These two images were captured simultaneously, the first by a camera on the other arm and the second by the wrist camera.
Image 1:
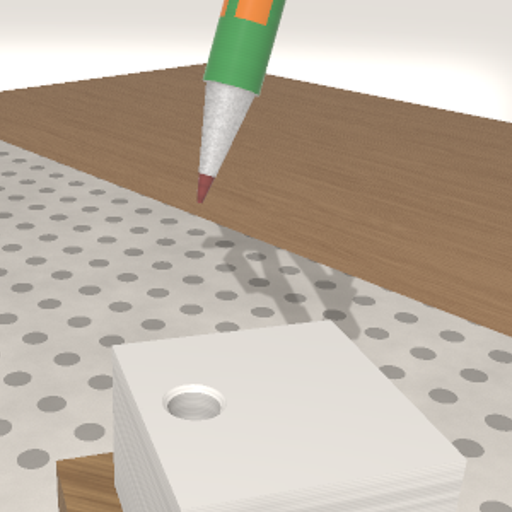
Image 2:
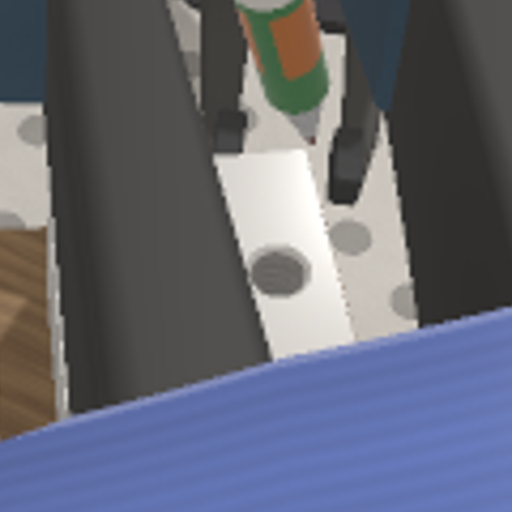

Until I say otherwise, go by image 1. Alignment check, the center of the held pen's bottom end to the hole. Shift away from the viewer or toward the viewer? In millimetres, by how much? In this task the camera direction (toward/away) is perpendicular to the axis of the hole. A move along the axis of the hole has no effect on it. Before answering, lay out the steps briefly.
Image 1: leading end at [199, 202], hole at [194, 401]
Image 2: leading end at [312, 143], hole at [278, 271]
Let g be the gap along the axis, d the offset away from image 1's camera, and s the offset to the right in image 1
s ≈ -0.4 mm
In image 1 it looks 37.4 mm out along the axis: 0.84 g + 0.55 d = 37.4
In image 2 it looks 23.5 mm out along the axis: 0.57 g - 0.82 d - 0.06 s = 23.5
Solving: g = 43.5 mm, d = 1.6 mm
Final answer: 1.6 mm toward

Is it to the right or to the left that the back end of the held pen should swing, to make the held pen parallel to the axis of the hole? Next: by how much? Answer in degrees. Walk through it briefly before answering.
Leading end at [199, 202]
30 mm back along its center line: [242, 44]
If it were straight, that would be at [205, 38]
The difference has a component of 39.0 px to the right
At about 5.62 px/mm, that's 39.0 / 5.62 = 6.9 mm
Its back end leans asin(6.9 / 30) = 13° that way, so its leading end points to the left
Final answer: 13° left

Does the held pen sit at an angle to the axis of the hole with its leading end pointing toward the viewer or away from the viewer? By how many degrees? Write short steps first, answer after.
If it were straight, the held pen would be seen about 71° from end-on
It's seen about 87° from end-on
Its back end leans 87 - 71 = 16° away from the viewer, so its leading end points toward the viewer
Final answer: 16° toward

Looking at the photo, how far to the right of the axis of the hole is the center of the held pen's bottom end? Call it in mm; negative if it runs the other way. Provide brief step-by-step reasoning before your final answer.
Leading end at [199, 202], hole at [194, 401]
Gap along the axis ≈ 43.6 mm
Pushed straight in, it lands at [192, 397]
Its miss has a component of 1.8 px to the left
Scale that way ≈ 4.71 px/mm
Offset = 1.8 / 4.71 = 0.4 mm
Final answer: -0.4
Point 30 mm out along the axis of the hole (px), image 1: [198, 272]
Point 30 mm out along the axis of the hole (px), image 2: [300, 182]
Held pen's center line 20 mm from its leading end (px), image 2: [297, 90]
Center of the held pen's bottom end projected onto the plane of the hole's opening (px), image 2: [279, 278]

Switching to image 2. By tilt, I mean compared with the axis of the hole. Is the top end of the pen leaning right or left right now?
Left

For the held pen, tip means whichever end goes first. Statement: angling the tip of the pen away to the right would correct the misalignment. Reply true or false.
false
